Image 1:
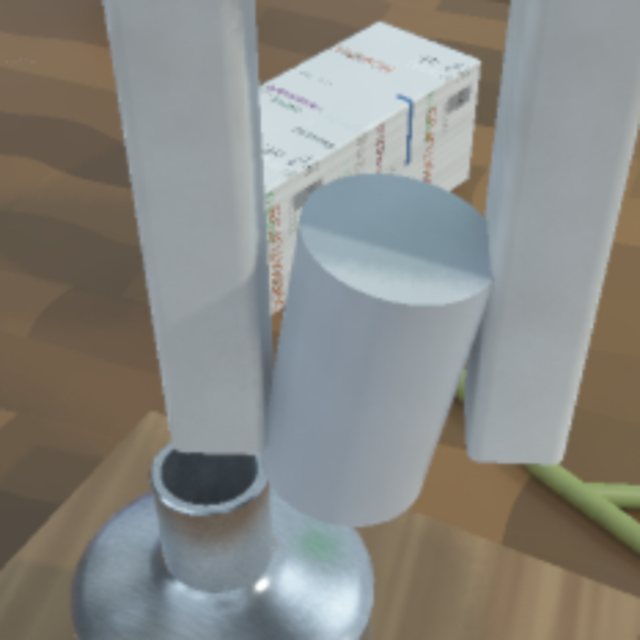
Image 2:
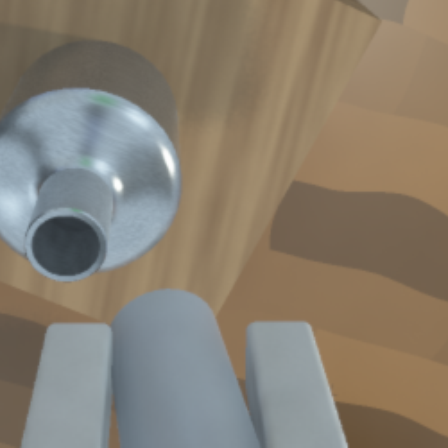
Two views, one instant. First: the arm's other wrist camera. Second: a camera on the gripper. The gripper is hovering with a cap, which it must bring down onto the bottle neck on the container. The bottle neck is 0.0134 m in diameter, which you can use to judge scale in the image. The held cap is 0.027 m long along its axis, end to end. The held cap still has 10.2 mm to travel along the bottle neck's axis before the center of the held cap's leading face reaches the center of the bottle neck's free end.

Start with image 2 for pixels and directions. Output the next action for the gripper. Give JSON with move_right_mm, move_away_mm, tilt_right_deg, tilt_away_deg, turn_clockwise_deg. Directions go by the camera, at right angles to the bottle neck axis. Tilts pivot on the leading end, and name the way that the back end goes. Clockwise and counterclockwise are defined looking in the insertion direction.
{"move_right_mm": -16.1, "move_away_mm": -6.7, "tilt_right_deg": -10, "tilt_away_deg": -1, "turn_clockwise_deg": 0}
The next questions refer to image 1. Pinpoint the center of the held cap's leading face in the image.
(342, 463)
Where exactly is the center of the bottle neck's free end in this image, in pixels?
(209, 469)
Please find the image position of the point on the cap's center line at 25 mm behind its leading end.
(395, 259)
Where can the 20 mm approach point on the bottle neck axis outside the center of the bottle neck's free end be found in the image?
(191, 325)
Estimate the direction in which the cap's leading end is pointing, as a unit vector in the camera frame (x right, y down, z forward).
[-0.17, 0.59, 0.79]
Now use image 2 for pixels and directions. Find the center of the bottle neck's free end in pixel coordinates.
(65, 246)
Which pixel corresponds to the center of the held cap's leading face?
(161, 334)
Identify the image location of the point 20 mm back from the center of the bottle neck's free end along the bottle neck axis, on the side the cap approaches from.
(46, 332)
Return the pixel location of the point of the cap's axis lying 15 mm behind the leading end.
(182, 418)
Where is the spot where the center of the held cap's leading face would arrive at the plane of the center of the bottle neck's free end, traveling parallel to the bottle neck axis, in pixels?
(161, 291)
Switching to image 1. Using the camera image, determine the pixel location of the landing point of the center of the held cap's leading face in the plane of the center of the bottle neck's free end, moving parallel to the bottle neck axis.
(341, 530)
